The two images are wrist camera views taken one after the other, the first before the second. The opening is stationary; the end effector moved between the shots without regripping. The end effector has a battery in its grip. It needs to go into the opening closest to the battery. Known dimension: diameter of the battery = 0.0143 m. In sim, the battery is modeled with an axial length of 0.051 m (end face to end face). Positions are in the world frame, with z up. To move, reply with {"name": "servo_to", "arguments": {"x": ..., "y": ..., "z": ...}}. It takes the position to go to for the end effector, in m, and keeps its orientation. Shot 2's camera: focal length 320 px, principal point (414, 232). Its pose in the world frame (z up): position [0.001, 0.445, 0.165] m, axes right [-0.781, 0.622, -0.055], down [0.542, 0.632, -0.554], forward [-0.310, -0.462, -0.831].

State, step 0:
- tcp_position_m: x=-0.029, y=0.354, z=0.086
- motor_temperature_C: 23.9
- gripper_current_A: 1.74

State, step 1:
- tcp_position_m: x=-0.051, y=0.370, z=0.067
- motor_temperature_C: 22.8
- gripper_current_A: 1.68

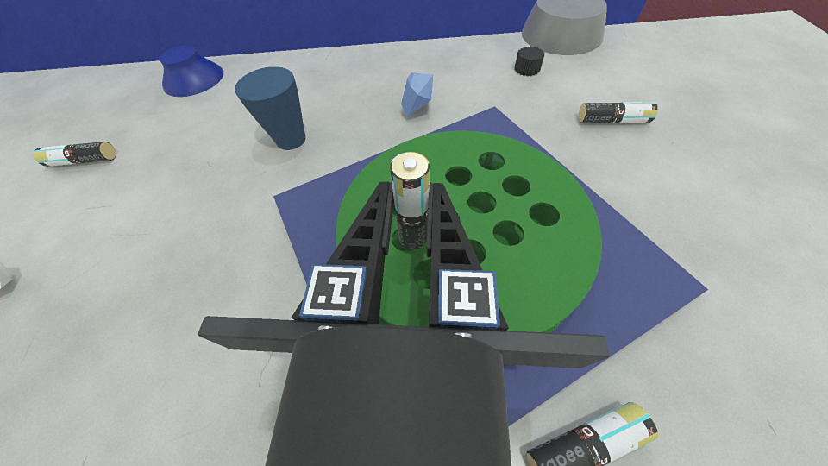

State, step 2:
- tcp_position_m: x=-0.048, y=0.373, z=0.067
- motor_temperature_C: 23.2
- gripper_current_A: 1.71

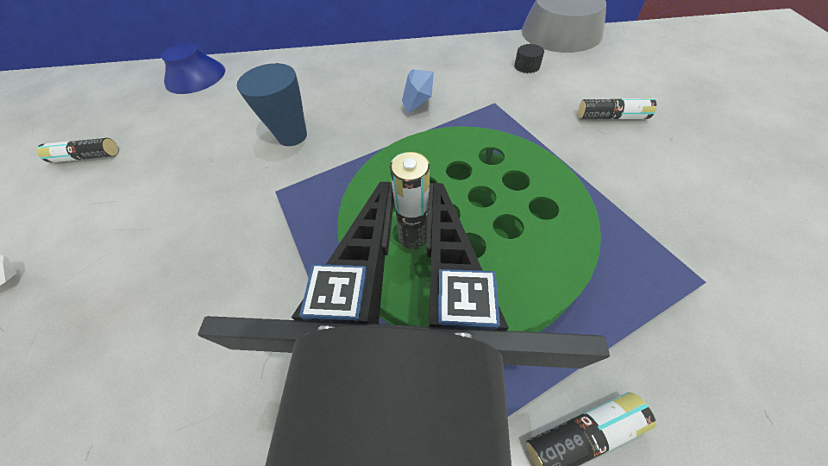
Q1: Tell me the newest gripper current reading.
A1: 1.71 A
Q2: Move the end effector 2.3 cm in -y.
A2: {"name": "servo_to", "arguments": {"x": -0.048, "y": 0.350, "z": 0.067}}
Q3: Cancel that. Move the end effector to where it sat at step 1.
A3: {"name": "servo_to", "arguments": {"x": -0.051, "y": 0.370, "z": 0.067}}
